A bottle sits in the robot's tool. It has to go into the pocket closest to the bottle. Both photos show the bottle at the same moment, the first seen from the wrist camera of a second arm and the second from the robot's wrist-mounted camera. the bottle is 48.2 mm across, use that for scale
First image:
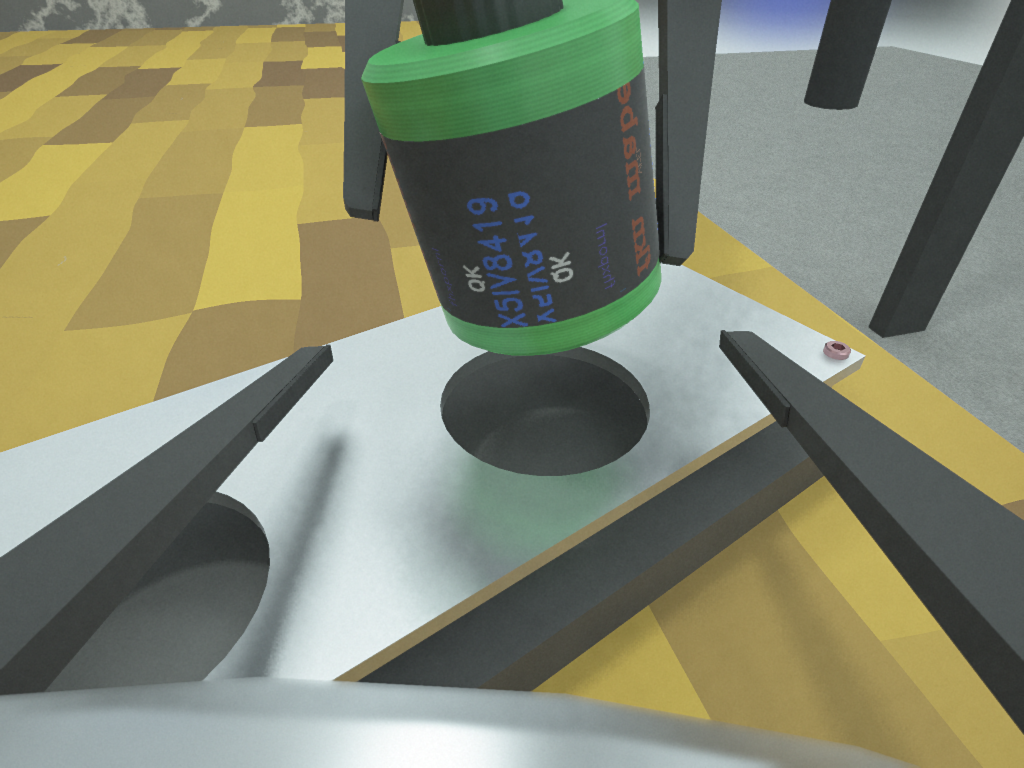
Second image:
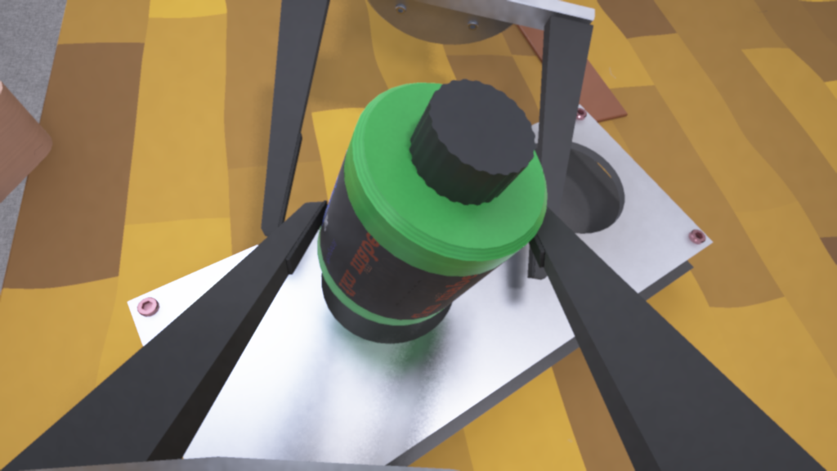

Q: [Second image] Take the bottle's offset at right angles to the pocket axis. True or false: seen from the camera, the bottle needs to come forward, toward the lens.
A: False

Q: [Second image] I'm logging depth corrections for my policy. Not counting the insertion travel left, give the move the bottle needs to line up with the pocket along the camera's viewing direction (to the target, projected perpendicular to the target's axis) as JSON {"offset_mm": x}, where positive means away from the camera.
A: {"offset_mm": 4}

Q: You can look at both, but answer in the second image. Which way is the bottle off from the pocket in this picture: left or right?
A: left

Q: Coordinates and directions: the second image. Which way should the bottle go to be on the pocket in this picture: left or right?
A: right

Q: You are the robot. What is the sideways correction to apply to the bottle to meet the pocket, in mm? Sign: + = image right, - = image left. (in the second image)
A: +1 mm

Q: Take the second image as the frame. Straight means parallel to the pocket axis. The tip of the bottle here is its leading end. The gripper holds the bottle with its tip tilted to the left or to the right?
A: The tip is tilted to the left.

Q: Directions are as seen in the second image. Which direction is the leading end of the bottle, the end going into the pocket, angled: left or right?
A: left

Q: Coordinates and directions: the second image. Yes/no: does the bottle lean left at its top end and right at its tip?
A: no
